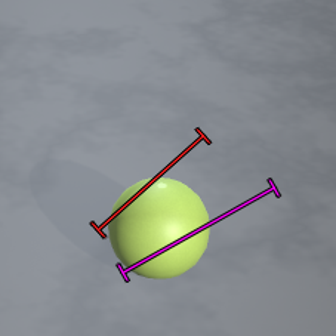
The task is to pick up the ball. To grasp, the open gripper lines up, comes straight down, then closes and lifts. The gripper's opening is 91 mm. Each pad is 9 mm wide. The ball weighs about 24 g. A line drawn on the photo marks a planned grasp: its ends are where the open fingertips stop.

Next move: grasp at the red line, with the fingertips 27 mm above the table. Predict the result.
A finger catches its edge, and pushes it aside.
